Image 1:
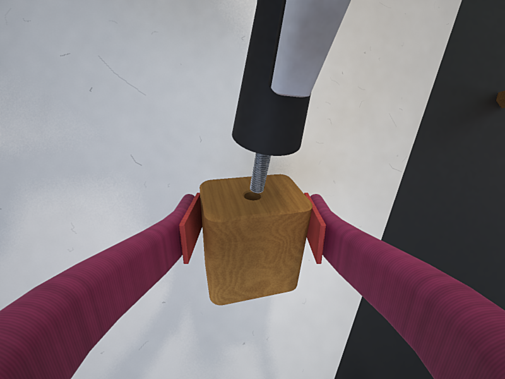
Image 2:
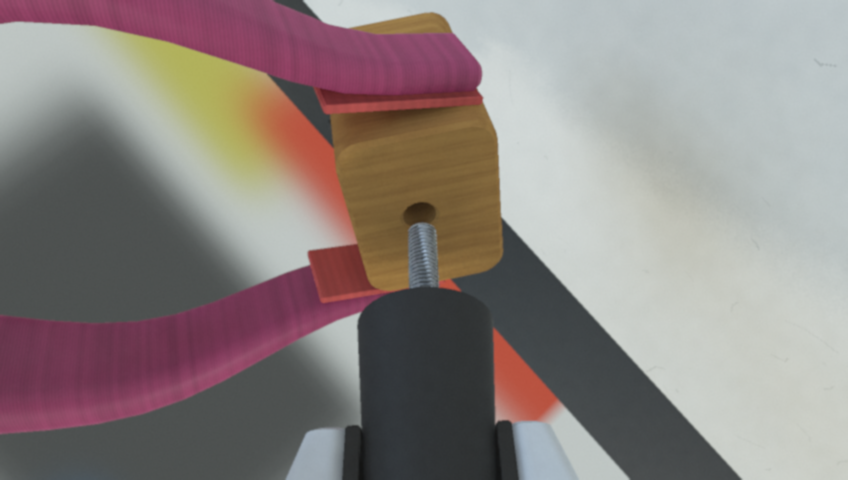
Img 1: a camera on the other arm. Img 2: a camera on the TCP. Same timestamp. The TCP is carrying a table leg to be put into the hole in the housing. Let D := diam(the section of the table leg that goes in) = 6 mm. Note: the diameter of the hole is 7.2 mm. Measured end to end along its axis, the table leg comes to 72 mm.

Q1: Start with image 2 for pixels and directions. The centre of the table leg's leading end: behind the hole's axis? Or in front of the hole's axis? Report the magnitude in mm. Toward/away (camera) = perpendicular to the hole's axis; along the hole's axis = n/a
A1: 2 mm behind
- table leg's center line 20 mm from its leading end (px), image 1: (265, 146)
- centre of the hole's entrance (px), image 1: (252, 195)
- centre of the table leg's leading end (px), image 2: (422, 231)
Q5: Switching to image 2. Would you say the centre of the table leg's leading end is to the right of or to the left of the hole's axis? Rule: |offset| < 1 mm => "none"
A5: none
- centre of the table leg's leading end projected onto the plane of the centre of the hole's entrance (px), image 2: (420, 222)
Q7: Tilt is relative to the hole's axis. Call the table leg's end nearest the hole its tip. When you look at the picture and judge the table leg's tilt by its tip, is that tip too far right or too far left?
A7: The tip is too far right.
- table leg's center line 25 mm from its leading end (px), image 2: (425, 334)
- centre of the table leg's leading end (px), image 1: (256, 189)
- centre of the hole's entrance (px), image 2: (420, 216)
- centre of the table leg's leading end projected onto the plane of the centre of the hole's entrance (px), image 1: (256, 194)
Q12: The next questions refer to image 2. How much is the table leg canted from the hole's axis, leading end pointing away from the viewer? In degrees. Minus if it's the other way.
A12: -3
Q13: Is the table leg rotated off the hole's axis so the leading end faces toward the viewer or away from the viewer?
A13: toward
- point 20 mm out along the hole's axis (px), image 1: (254, 150)
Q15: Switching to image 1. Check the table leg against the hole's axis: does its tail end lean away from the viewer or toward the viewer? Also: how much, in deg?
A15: 7° toward
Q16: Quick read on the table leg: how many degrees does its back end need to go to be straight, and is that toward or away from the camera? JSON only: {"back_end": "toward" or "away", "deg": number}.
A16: {"back_end": "away", "deg": 7}
